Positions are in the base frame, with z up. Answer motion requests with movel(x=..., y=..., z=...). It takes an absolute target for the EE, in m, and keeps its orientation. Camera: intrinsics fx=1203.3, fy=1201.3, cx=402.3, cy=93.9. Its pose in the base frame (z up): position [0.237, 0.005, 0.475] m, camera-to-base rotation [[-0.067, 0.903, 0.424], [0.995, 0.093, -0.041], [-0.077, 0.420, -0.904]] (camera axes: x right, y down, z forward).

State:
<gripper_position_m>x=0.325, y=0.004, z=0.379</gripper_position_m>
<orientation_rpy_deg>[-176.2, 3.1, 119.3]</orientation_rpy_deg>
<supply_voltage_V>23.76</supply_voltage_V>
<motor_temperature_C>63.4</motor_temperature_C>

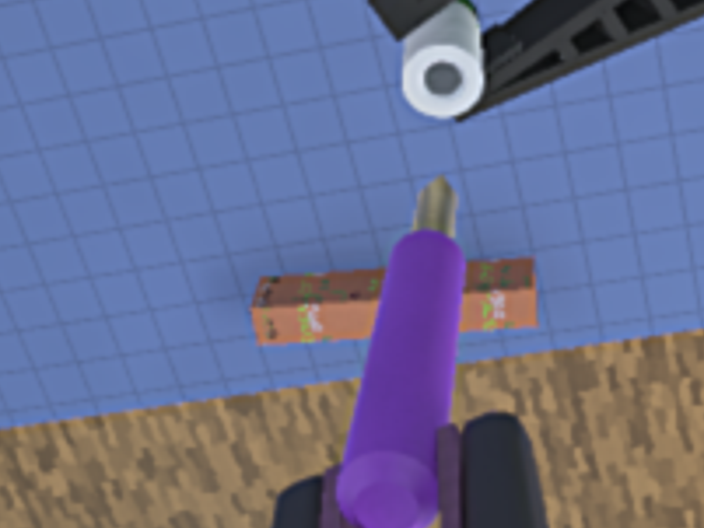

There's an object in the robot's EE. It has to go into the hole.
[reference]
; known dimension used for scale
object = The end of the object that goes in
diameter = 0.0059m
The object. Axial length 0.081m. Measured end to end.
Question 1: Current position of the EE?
x=0.325, y=0.004, z=0.379

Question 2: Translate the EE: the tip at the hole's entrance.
movel(x=0.320, y=0.003, z=0.354)

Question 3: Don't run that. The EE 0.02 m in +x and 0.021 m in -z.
movel(x=0.345, y=0.004, z=0.358)
